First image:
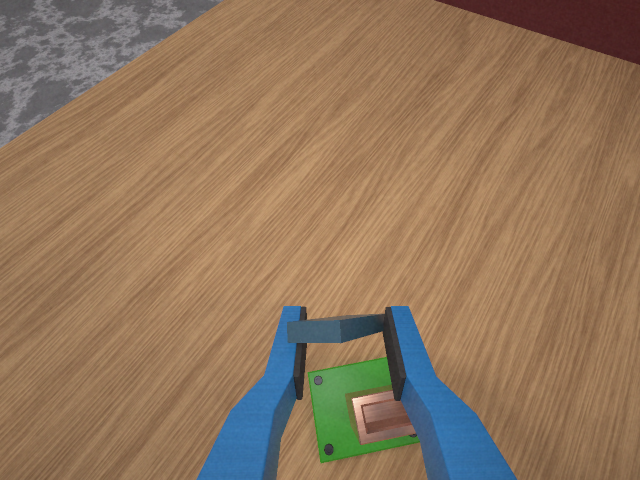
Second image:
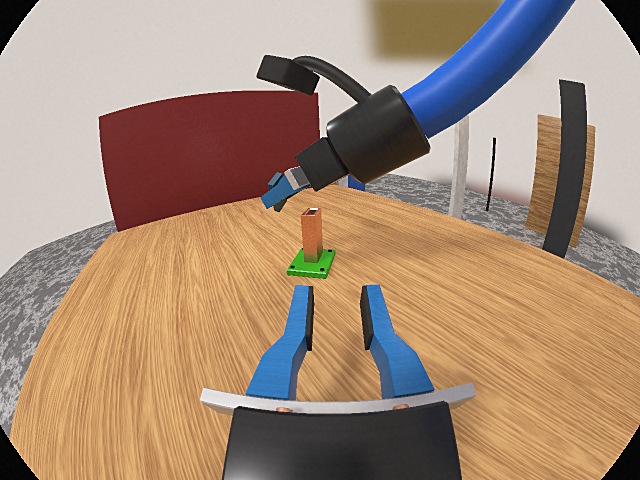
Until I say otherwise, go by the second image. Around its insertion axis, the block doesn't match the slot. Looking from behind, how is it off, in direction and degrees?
Clockwise by 11°

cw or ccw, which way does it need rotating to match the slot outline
ccw

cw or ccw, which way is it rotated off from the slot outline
cw

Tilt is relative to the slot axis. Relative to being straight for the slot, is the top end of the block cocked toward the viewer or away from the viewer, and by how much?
Toward the viewer, 33°

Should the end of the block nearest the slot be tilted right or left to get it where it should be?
left

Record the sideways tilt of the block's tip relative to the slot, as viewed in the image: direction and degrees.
Right, 3°

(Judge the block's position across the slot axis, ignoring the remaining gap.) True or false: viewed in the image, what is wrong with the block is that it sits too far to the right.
False

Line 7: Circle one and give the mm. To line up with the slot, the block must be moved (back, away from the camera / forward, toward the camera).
Forward, toward the camera, 9.4 mm

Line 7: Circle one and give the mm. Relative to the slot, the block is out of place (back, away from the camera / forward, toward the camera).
Back, away from the camera, 9.4 mm
